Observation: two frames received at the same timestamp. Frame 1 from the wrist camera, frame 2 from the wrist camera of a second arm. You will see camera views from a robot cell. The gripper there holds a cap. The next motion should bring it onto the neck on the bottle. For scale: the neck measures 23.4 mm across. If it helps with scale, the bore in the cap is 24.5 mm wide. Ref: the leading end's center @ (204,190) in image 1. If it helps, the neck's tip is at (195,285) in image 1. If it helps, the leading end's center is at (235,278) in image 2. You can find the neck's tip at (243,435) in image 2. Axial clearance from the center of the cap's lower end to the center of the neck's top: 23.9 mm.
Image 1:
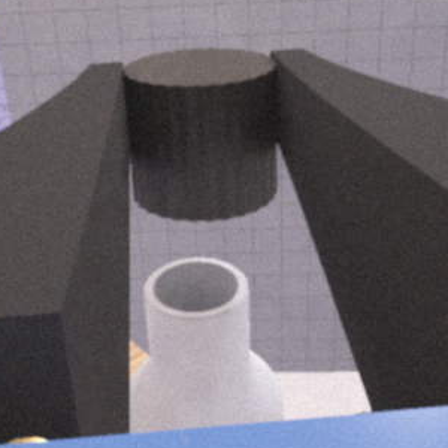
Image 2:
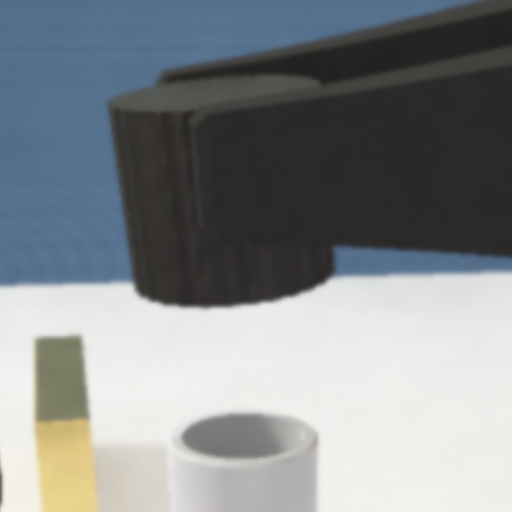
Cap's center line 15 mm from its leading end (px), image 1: (201,122)
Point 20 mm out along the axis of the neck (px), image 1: (190,208)
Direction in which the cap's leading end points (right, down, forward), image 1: [0.05, 0.92, 0.38]
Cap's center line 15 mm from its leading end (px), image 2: (224,176)
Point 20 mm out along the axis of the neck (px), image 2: (240,309)
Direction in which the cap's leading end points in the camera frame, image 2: [0.07, 0.89, 0.45]
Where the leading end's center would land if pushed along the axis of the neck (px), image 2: (239,428)
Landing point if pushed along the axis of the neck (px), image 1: (209,284)
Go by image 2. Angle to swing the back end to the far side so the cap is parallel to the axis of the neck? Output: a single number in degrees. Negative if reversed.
0
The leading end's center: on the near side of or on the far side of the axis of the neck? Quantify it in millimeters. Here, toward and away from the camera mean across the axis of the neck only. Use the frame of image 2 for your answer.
Far side, 3.1 mm
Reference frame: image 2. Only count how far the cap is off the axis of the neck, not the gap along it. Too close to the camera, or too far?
Too far.
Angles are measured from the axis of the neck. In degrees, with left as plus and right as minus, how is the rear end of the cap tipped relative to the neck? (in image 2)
+5°
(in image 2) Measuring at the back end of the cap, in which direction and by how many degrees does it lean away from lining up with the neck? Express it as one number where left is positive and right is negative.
+5°
